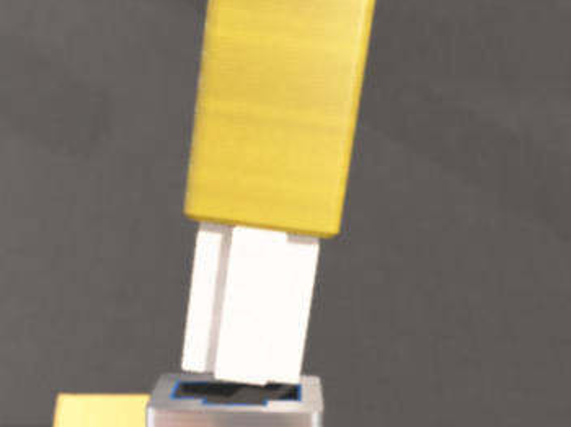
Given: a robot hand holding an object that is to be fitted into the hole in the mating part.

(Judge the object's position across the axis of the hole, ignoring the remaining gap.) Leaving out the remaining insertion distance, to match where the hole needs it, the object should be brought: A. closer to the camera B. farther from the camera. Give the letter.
A
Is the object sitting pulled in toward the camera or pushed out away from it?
Pushed out away from the camera, 3.5 mm.
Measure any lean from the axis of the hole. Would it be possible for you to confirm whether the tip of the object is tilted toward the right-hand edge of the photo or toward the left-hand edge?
It is tilted toward the left-hand edge.
